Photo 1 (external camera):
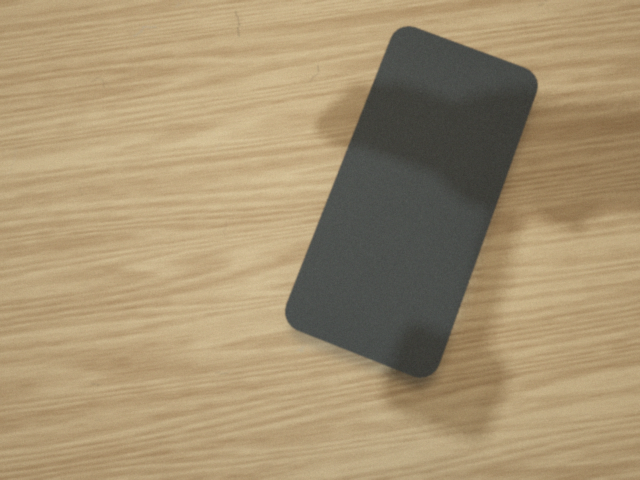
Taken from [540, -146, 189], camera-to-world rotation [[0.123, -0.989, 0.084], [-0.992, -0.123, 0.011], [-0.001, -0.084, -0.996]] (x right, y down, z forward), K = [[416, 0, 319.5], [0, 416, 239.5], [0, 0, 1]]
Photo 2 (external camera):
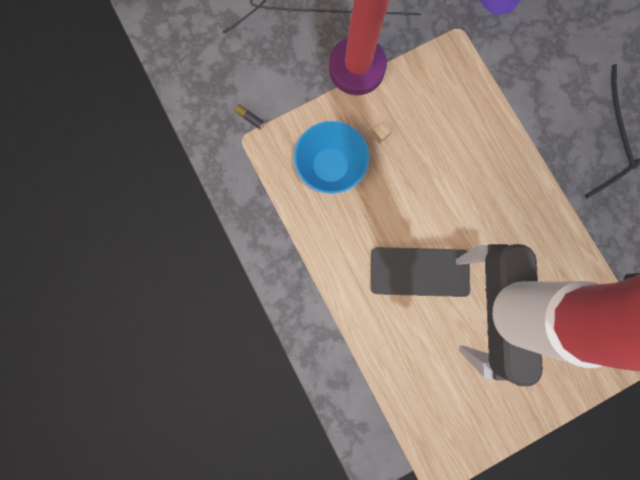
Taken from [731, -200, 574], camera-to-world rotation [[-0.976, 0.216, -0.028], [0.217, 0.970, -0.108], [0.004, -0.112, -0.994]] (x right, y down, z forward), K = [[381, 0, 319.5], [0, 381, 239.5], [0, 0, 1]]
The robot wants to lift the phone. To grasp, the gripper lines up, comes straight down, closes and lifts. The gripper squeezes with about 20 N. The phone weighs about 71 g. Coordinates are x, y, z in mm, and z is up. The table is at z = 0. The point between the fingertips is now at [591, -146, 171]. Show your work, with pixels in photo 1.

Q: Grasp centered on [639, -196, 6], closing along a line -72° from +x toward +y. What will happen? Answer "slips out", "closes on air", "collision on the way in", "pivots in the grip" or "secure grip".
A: Open fingertips: [364, 89] and [543, 55]
Their height above the table: 6 mm
Way in: clear.
The fingers overlap it by 3 mm from their tips.
They meet a corner or a slope.
That's too steep for friction to hold.
Answer: slips out
